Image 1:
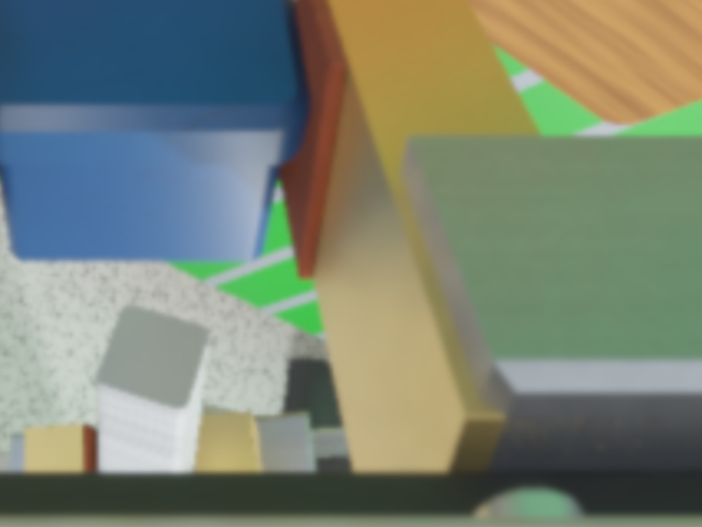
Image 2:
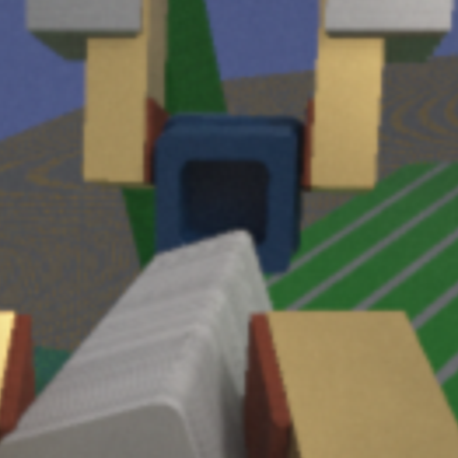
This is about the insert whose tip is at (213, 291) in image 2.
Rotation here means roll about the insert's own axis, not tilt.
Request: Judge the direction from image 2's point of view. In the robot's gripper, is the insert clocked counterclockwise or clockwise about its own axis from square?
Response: Counterclockwise

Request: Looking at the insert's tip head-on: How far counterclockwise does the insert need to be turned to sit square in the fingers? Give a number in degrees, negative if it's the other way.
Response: 18.5
